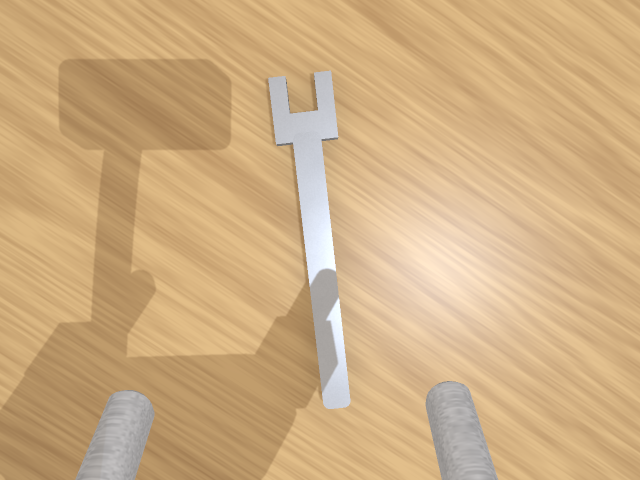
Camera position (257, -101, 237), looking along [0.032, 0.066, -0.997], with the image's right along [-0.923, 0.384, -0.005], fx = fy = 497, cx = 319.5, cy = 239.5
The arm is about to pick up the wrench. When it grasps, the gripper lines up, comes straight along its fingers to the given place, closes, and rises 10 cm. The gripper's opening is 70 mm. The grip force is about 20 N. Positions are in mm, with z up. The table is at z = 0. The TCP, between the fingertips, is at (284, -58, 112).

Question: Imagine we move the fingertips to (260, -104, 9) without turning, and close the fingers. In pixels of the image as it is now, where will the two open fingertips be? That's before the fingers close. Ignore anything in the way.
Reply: (237, 201) and (390, 197)

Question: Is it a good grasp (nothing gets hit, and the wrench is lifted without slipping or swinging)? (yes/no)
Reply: no

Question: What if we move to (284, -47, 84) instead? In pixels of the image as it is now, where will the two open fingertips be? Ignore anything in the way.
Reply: (196, 397) and (418, 391)

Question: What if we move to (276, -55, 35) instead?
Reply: (238, 326) and (407, 322)

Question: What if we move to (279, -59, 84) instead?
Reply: (199, 356) and (421, 350)

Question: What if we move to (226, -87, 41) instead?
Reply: (319, 208) and (497, 203)

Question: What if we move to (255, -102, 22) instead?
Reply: (245, 203) and (407, 198)

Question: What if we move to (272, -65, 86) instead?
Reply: (210, 331) and (437, 325)
